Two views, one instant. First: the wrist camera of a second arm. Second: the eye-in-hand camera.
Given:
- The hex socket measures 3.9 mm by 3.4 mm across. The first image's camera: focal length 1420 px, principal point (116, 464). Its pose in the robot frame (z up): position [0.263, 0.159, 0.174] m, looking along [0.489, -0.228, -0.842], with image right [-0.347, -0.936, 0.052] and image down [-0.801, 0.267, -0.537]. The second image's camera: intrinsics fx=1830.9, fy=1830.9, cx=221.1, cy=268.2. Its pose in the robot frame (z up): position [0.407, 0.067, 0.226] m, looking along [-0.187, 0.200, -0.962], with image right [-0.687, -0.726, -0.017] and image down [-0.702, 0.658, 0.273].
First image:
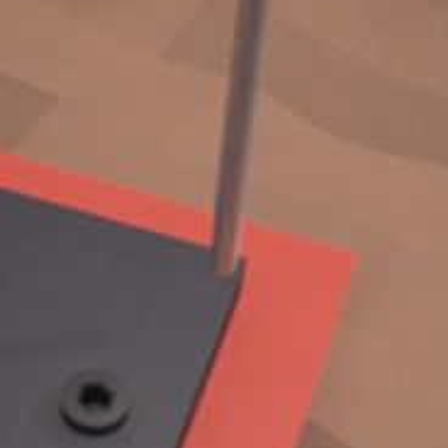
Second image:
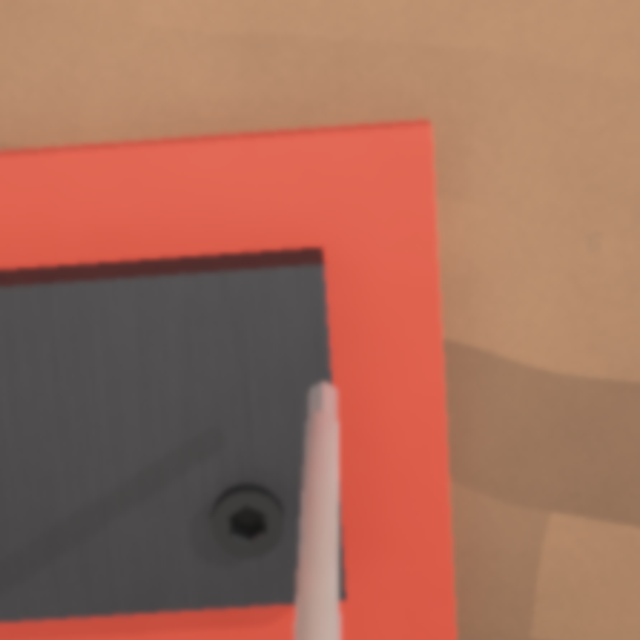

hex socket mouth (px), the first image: (95, 397)
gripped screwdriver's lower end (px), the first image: (221, 267)
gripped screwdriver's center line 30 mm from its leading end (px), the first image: (248, 52)
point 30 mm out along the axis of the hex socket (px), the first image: (107, 214)
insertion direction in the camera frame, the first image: [-0.05, 0.54, 0.84]
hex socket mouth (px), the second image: (247, 525)
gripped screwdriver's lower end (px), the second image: (323, 395)
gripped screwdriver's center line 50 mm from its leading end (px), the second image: (317, 597)
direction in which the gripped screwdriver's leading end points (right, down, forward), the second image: [0.06, -0.24, 0.97]
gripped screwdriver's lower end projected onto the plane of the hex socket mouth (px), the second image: (320, 371)
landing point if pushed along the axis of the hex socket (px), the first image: (214, 309)

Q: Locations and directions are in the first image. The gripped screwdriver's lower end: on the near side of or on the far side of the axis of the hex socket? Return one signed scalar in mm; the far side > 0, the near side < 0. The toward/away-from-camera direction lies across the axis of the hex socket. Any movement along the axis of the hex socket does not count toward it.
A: 15

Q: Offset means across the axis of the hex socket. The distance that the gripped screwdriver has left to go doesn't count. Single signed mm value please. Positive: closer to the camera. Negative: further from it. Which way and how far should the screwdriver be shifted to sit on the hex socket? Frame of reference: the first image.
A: 15

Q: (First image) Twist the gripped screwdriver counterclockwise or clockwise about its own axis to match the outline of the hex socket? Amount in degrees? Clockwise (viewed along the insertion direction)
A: counterclockwise, 4.5 deg

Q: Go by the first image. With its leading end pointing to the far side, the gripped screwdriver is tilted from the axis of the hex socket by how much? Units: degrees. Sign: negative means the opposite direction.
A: -2.8

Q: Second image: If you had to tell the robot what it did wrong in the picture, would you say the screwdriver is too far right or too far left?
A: I'd say it's too far right.

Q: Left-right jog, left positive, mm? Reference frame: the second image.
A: 8 mm

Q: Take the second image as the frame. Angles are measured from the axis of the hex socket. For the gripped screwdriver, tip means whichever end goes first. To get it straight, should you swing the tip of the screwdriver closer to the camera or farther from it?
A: closer

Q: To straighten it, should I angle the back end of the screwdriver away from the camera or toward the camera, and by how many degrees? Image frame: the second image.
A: Away from the camera, 2.2 degrees
